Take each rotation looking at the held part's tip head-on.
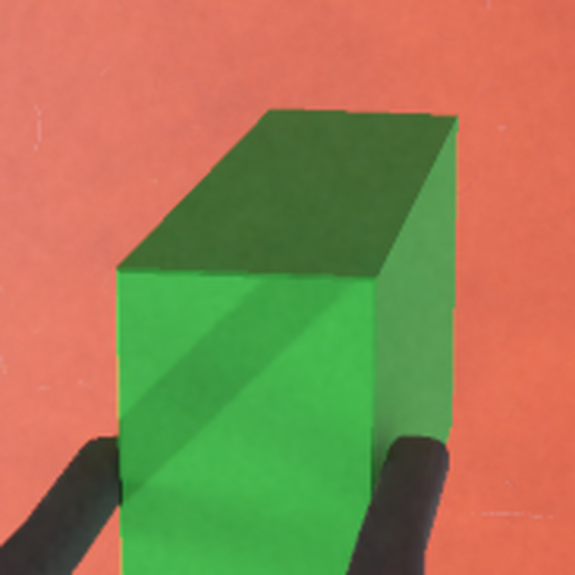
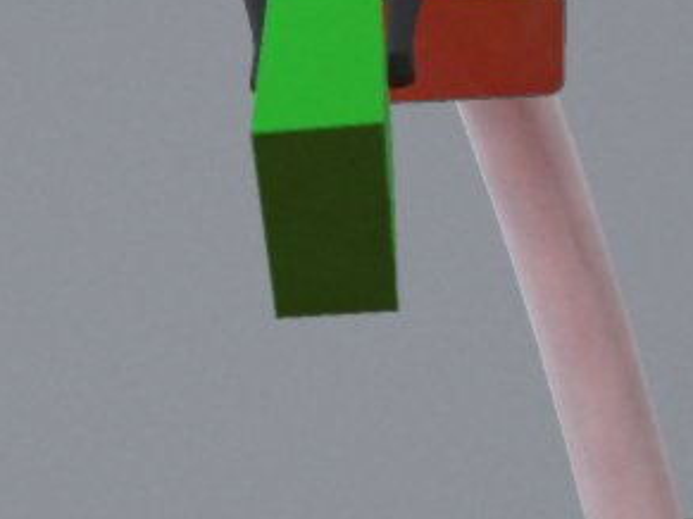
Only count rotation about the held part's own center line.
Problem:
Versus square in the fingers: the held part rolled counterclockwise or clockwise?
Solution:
counterclockwise
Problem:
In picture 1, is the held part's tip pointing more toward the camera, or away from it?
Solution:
away
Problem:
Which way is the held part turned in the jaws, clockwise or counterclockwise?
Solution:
counterclockwise
